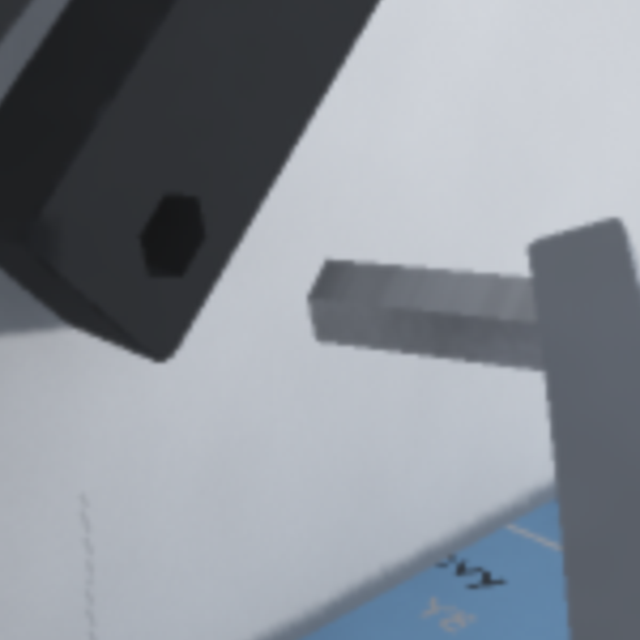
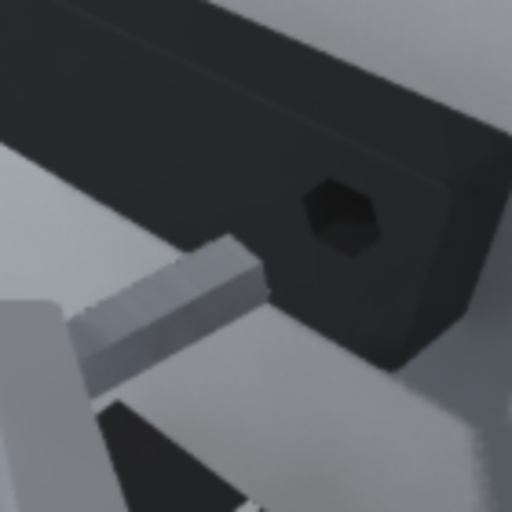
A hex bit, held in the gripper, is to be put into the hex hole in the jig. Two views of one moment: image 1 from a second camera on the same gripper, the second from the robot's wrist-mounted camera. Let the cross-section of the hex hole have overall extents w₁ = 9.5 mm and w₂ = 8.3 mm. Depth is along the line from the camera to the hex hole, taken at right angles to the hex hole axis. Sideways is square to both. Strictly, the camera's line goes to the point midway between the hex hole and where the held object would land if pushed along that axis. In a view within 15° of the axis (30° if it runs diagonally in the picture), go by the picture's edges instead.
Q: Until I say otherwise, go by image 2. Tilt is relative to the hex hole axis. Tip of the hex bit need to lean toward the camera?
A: No

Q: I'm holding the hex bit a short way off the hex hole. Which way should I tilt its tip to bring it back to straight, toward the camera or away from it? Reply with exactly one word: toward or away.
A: away

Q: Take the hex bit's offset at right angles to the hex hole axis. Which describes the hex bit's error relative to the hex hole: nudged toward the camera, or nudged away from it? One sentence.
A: It's nudged toward the camera.

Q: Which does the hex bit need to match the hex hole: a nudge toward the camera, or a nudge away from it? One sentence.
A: It needs a nudge away from the camera.

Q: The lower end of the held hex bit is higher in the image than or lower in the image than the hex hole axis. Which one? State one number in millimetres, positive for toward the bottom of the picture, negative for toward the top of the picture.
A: -1.5

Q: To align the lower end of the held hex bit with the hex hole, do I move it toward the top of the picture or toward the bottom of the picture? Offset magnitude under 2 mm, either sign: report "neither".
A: neither

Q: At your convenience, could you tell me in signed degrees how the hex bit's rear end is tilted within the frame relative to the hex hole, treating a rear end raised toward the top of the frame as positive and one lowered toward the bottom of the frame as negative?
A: +6°

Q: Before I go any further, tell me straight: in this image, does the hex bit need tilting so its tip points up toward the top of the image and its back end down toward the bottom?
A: Yes
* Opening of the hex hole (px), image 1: (173, 236)
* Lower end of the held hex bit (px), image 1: (330, 301)
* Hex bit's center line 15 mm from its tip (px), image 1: (470, 317)
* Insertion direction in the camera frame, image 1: [-0.75, -0.16, 0.65]
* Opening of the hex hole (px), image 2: (341, 218)
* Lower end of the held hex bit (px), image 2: (241, 270)
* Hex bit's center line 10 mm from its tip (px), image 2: (163, 312)
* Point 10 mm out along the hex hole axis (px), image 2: (284, 258)
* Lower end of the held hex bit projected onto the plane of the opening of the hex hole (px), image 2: (348, 195)
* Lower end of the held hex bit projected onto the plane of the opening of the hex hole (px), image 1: (189, 252)

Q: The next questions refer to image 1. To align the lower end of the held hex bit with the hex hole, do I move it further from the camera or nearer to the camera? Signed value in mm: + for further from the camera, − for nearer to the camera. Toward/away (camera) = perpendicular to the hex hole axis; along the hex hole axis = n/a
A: -3.0

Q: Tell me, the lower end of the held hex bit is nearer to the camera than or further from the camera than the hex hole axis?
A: Further
